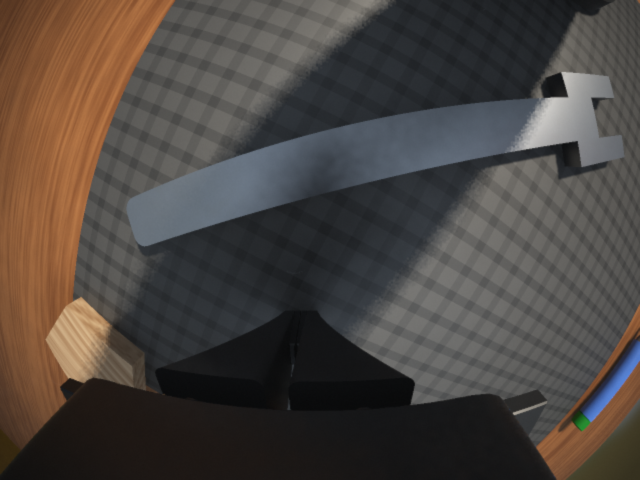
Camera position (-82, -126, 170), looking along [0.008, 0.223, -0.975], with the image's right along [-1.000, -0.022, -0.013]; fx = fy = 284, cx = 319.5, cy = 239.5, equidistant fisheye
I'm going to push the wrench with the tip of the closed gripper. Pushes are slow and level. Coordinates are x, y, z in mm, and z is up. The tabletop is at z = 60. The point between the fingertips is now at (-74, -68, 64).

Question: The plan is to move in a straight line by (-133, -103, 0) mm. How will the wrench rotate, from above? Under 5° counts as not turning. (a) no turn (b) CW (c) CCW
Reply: c

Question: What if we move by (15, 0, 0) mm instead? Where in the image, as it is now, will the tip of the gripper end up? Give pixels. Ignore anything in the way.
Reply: (266, 317)
